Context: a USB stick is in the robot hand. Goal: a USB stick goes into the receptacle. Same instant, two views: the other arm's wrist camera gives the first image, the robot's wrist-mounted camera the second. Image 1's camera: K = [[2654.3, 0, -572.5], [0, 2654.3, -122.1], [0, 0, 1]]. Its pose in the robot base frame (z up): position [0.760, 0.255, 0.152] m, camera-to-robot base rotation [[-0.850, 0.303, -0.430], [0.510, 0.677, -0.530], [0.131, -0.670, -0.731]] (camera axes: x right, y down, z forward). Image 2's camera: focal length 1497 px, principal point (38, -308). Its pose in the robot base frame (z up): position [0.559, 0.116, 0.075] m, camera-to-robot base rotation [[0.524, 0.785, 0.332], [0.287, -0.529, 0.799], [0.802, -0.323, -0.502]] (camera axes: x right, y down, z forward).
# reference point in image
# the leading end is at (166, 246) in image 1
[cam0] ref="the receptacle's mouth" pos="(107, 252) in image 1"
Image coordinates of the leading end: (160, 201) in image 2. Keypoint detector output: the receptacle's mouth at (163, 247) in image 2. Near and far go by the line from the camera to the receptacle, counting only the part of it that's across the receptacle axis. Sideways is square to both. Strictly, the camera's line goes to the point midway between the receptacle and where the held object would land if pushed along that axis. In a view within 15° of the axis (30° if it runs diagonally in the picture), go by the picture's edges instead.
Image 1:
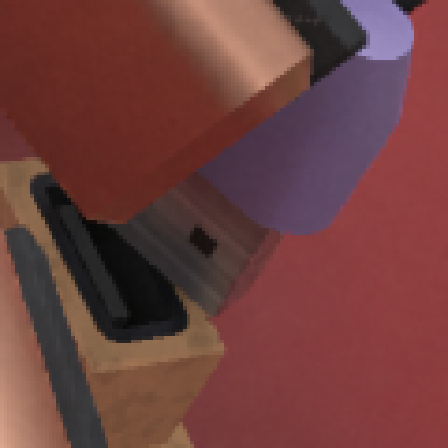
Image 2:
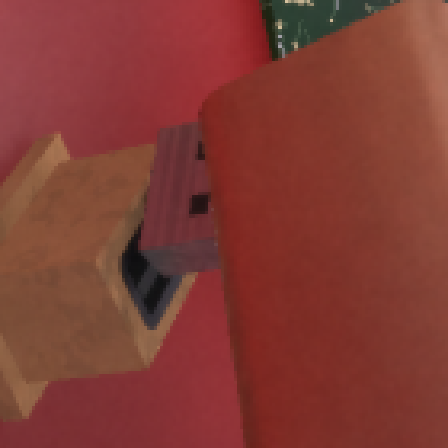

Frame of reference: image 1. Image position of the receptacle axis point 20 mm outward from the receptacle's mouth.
(204, 79)
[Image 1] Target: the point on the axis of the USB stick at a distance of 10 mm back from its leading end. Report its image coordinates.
(215, 163)
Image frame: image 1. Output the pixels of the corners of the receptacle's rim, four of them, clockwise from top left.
(42, 187), (101, 178), (174, 320), (113, 330)
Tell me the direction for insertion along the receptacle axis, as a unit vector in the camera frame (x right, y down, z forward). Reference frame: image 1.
[-0.13, 0.67, 0.73]
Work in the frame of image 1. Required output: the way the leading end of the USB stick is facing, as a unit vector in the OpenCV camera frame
[-0.13, 0.67, 0.73]
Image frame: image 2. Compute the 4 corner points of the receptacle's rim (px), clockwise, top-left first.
(176, 183), (198, 229), (150, 317), (126, 268)
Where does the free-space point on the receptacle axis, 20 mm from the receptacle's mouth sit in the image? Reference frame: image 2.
(373, 213)
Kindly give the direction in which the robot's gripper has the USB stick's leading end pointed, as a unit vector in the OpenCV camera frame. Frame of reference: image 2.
[-0.80, 0.32, 0.50]
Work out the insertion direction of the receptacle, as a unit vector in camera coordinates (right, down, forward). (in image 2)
[-0.80, 0.32, 0.50]
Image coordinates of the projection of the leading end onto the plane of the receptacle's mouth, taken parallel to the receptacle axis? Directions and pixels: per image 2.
(149, 203)
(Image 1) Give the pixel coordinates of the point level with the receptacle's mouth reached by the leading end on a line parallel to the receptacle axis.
(160, 256)
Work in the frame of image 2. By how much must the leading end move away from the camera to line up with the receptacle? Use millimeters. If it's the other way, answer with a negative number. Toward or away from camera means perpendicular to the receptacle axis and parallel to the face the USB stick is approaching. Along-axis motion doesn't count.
1.1
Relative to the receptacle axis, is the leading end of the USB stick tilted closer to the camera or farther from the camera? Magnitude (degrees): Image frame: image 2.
0°
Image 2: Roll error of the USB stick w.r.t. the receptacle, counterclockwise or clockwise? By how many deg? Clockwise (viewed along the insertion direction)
counterclockwise, 25°
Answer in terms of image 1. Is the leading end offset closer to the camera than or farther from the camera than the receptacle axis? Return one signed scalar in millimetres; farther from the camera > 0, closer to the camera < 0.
2.2
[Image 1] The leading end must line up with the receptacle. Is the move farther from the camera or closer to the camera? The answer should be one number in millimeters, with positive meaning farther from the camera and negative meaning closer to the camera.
-2.2
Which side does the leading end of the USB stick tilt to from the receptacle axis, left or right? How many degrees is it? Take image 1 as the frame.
0°
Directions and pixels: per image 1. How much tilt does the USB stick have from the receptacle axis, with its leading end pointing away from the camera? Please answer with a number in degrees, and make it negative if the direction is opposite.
0
